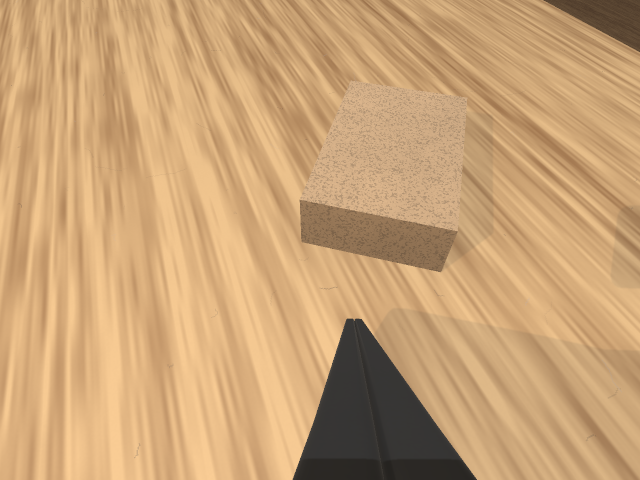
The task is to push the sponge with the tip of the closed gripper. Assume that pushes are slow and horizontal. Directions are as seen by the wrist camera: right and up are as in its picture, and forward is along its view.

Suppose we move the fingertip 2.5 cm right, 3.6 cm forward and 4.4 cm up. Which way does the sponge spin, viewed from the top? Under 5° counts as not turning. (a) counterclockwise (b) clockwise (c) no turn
a

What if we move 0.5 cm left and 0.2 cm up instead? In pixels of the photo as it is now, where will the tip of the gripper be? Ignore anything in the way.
[338, 329]
